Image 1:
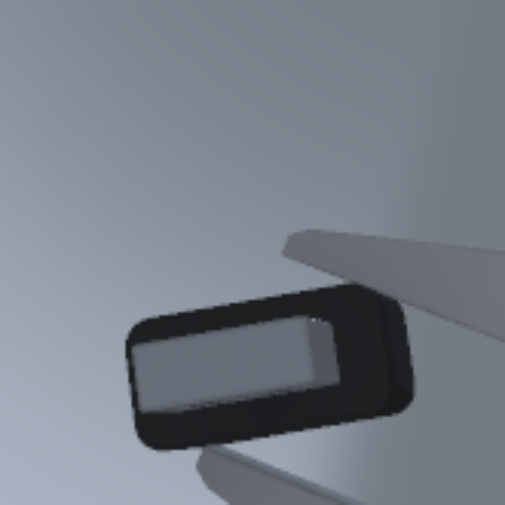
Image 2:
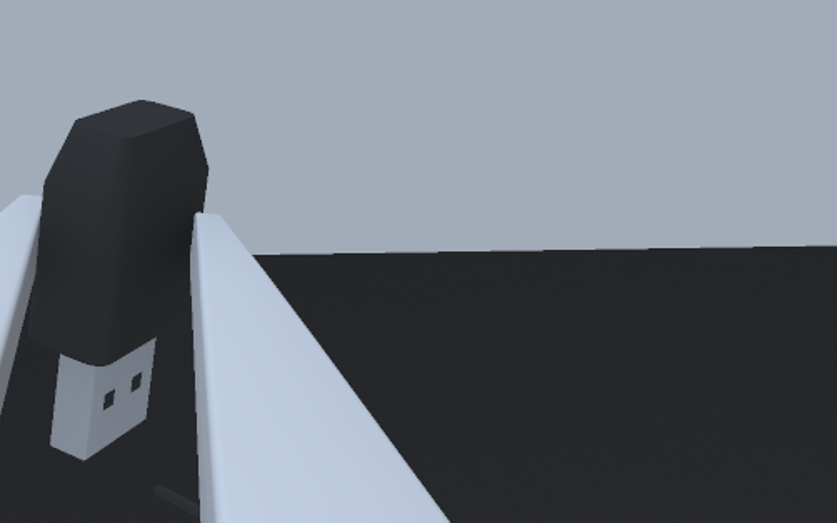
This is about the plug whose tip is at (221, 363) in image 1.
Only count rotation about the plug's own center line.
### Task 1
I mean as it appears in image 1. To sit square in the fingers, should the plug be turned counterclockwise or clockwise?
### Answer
Clockwise

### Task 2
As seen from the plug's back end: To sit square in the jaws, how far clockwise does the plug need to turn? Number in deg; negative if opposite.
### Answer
-30.8

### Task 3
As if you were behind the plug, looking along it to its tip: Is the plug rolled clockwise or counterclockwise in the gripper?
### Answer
Clockwise

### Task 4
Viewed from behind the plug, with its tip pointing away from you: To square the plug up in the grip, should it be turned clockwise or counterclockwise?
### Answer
Counterclockwise
